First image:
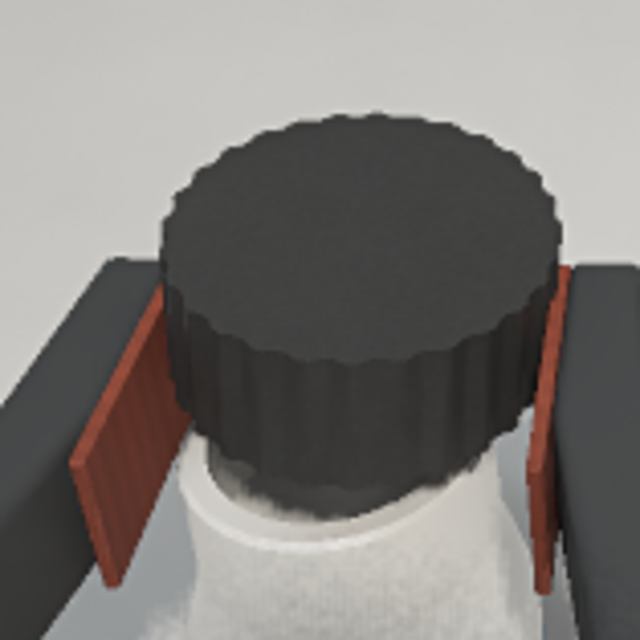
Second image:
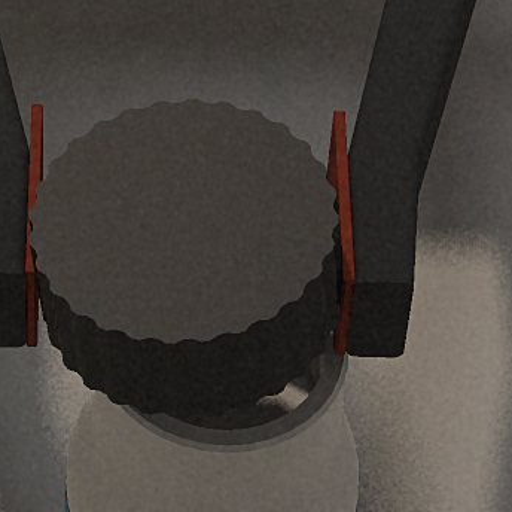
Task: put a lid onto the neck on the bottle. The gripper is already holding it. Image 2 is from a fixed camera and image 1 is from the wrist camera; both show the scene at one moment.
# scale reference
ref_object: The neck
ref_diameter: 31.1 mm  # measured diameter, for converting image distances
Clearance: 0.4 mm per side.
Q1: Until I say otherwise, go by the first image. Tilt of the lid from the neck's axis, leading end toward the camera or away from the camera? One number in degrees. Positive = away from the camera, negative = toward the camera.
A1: 3
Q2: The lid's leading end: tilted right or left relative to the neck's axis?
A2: Left
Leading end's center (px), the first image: [366, 343]
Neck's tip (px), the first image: [336, 423]
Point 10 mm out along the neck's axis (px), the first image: [324, 347]
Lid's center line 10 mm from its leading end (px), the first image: [366, 263]
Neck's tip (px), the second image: [222, 341]
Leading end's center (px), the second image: [191, 292]
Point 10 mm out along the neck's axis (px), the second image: [225, 294]
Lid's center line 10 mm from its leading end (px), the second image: [185, 241]
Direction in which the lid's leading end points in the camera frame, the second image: [0.14, 0.69, 0.71]
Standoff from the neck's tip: 10 mm
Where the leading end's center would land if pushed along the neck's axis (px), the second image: [188, 342]
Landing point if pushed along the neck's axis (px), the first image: [377, 422]
